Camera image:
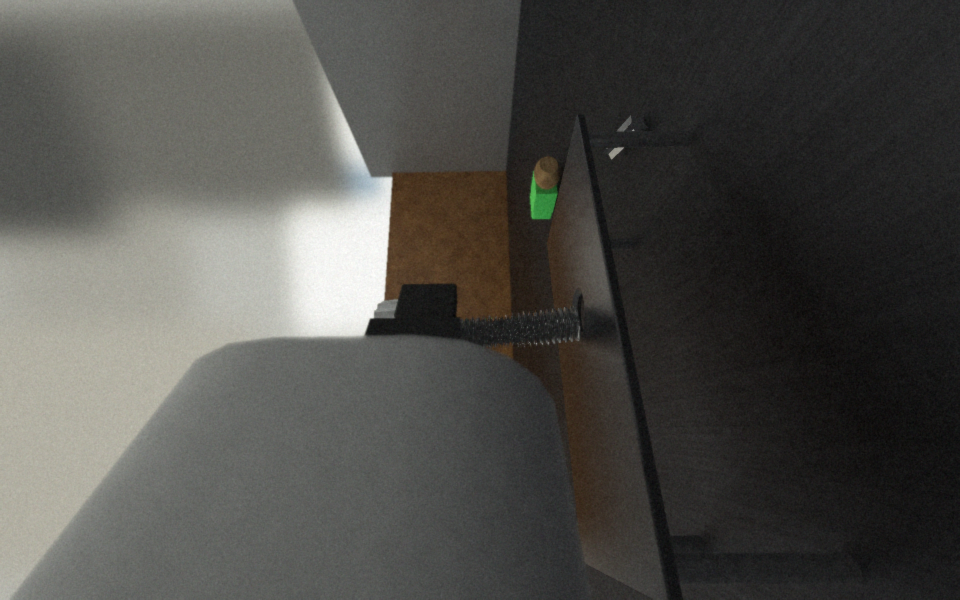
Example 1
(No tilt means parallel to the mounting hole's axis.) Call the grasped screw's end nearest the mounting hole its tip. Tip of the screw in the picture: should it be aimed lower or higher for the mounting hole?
lower

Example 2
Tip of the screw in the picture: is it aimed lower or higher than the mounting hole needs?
higher

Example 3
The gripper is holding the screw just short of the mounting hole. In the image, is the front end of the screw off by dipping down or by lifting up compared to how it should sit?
up

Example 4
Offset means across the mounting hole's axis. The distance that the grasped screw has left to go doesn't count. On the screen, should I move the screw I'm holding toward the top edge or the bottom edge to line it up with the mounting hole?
top

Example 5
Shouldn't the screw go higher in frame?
Yes

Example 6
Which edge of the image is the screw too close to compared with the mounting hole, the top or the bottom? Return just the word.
bottom

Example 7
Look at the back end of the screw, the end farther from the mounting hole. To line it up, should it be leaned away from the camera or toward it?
Toward it

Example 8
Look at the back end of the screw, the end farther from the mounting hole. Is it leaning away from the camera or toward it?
Away

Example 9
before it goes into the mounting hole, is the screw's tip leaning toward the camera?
yes
